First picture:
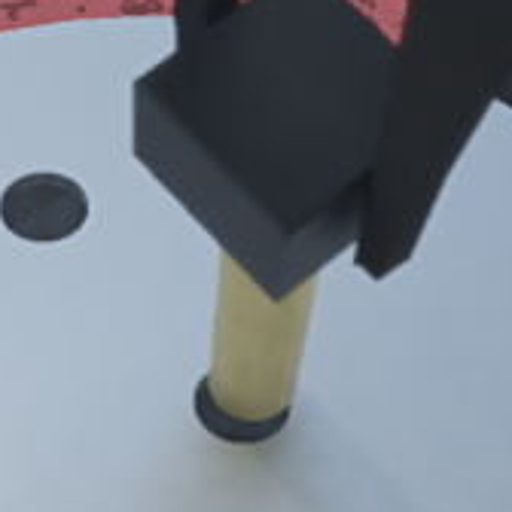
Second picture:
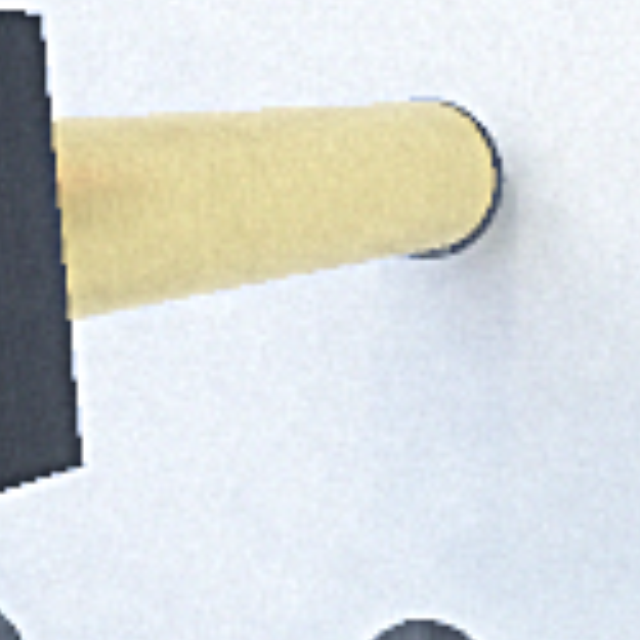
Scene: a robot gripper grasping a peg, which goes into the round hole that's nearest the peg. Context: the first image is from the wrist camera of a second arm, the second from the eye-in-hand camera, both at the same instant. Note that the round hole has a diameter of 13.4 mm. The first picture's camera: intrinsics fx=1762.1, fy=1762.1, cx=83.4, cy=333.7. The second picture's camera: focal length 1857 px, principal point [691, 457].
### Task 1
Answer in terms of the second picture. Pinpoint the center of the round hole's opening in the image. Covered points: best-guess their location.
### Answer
[426, 179]
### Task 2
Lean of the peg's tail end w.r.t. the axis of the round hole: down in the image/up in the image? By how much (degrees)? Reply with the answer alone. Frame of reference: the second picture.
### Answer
Down, 9°
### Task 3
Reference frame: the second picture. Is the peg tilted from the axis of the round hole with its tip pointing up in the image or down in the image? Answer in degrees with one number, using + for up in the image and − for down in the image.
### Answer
9
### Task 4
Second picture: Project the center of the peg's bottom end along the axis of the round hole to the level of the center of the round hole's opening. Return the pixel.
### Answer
[446, 175]
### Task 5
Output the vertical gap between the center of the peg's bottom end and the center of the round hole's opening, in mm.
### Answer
2.3 mm
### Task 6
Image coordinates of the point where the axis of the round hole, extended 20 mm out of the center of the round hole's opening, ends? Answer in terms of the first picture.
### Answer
[253, 318]
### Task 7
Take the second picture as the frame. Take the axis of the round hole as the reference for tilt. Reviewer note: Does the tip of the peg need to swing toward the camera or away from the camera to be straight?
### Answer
The tip needs to swing 7° away from the camera.
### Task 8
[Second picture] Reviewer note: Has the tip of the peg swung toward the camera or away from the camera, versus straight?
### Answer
The tip has swung 7° toward the camera.
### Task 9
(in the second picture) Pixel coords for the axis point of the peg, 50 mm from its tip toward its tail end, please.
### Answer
[22, 224]
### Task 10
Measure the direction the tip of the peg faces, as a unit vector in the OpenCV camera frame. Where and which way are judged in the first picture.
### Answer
[0.03, 0.40, 0.92]
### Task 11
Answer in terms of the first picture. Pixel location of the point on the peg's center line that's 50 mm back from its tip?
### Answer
[277, 213]
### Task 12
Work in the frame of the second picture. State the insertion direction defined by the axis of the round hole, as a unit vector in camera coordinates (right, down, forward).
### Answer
[0.21, -0.08, 0.97]
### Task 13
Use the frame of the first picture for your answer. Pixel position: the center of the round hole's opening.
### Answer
[241, 402]
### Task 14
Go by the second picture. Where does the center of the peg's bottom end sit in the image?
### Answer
[437, 173]
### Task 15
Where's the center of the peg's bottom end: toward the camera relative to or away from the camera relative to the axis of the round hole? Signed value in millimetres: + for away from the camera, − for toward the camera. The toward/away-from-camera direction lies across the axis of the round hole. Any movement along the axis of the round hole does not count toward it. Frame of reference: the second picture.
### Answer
-1.7
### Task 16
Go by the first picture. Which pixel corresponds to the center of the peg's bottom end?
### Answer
[251, 384]
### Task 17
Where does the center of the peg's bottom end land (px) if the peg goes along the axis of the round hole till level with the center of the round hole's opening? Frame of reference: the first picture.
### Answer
[250, 393]
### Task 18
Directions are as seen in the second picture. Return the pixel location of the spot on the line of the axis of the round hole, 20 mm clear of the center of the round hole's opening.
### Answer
[329, 161]
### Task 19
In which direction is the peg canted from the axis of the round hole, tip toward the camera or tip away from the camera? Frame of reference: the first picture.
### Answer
Away
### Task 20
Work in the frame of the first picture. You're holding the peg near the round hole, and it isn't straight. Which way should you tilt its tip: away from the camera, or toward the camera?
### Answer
toward
